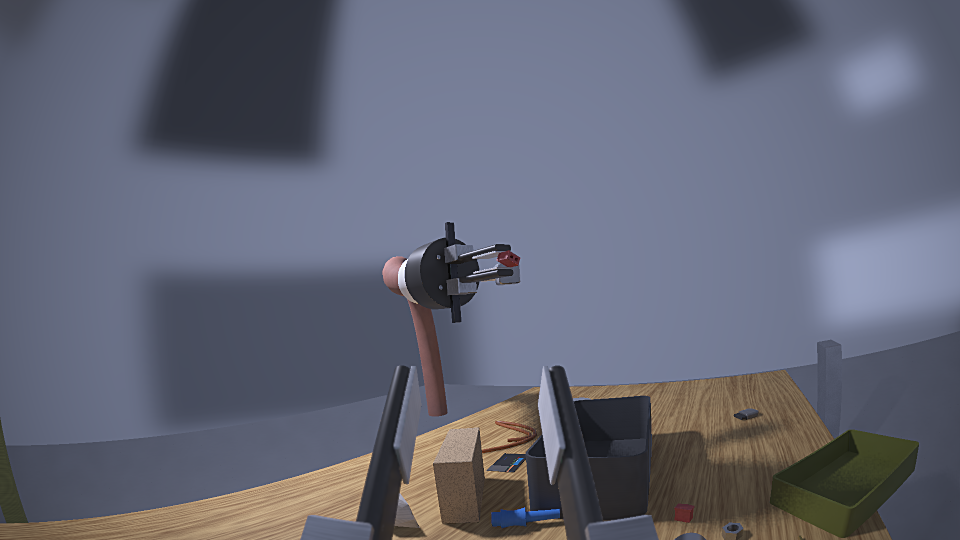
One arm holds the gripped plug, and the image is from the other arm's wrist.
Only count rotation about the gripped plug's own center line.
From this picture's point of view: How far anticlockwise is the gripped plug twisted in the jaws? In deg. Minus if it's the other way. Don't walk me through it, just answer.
-26
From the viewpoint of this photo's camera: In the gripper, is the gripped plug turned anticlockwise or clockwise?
clockwise
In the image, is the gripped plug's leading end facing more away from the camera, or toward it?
toward
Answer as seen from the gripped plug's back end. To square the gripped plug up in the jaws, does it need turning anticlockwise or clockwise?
clockwise
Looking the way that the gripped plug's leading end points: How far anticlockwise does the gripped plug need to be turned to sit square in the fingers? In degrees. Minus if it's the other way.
-26
